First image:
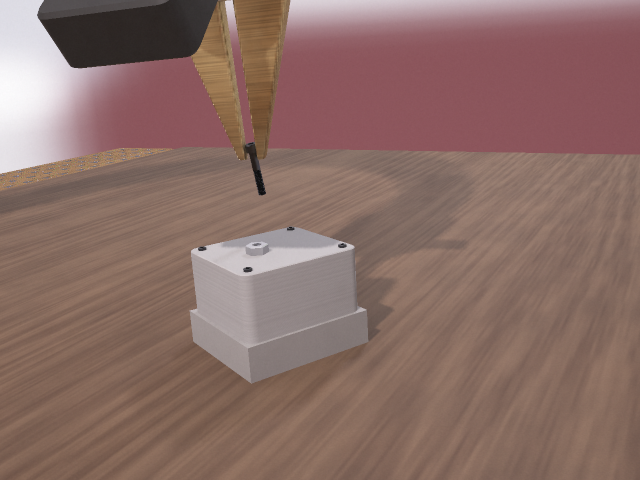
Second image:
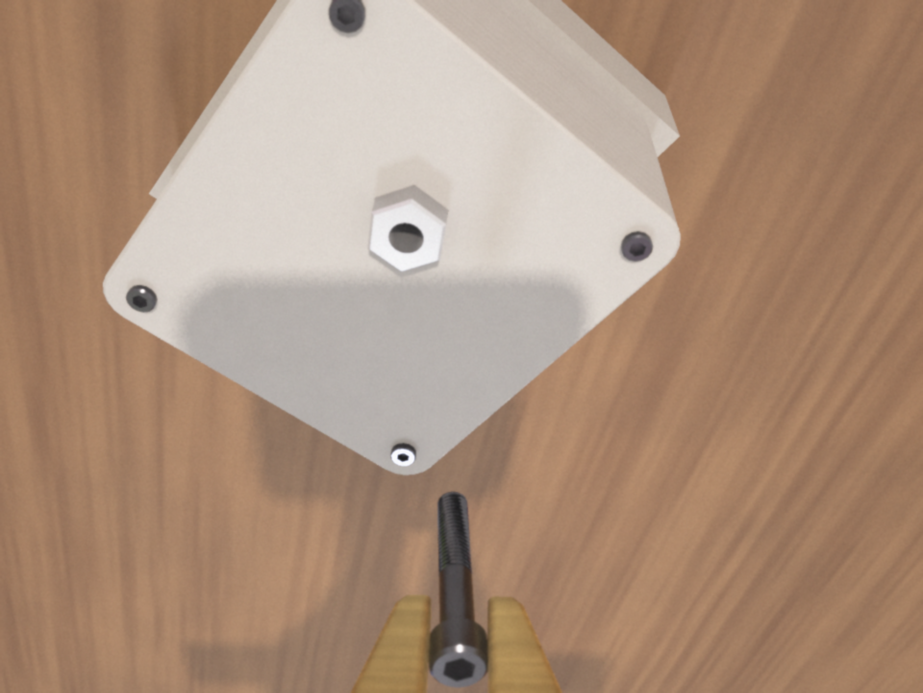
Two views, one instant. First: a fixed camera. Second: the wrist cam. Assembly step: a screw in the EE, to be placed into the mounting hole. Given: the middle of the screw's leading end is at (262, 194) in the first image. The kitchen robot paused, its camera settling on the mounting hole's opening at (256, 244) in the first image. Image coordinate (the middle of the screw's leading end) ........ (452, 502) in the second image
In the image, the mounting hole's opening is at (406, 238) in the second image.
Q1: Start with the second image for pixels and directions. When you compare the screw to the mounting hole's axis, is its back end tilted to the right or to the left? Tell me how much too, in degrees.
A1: right, 4 degrees

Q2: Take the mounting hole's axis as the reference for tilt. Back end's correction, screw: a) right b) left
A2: b

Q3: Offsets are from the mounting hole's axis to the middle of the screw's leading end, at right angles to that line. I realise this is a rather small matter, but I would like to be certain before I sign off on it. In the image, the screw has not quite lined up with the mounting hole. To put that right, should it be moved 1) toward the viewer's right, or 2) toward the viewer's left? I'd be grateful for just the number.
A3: 2

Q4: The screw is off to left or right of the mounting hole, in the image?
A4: Right

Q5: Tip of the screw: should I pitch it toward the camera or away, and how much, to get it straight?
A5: Toward, 9°

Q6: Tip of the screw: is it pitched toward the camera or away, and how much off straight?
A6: Away, 9°

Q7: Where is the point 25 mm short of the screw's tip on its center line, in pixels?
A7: (458, 660)

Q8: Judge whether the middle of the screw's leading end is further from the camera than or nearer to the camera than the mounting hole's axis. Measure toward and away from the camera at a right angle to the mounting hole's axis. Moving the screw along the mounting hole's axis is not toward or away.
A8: further

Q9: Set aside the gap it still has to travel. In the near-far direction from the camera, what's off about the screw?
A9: It's too far from the camera.

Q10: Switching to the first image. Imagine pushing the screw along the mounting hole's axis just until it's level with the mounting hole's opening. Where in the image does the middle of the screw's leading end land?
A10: (265, 228)

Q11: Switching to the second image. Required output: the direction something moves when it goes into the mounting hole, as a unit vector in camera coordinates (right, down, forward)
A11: [0.04, -0.61, 0.79]

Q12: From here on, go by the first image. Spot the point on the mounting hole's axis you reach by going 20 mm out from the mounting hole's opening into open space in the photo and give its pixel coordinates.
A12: (253, 202)

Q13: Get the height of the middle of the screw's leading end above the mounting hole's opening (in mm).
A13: 17.5 mm

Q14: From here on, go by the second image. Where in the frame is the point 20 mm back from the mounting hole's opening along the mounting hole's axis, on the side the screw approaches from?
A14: (387, 335)

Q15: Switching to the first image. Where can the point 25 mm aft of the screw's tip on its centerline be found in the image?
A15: (251, 145)

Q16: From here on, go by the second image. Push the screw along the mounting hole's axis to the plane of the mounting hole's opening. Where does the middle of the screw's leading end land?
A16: (459, 410)

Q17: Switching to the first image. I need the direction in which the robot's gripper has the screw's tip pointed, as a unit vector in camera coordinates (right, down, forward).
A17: [0.18, 0.91, 0.39]
